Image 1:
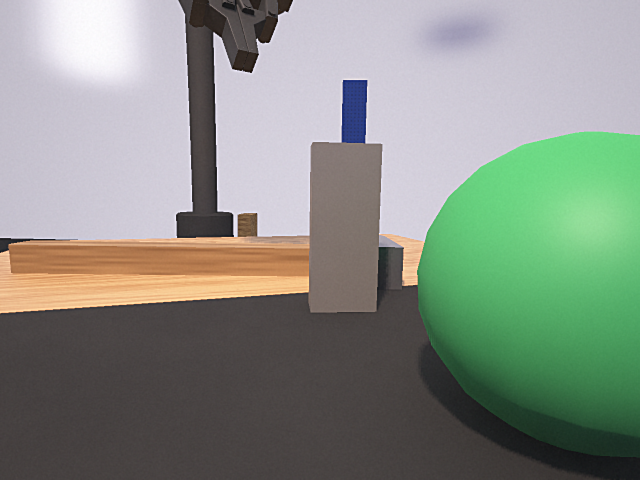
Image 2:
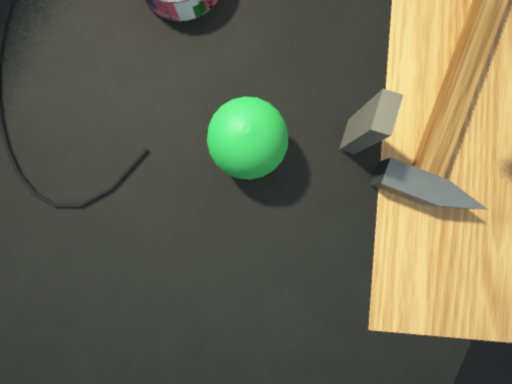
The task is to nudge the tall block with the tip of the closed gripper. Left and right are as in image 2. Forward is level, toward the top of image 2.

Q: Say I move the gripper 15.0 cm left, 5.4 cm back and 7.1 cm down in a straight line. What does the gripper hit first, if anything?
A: The ball
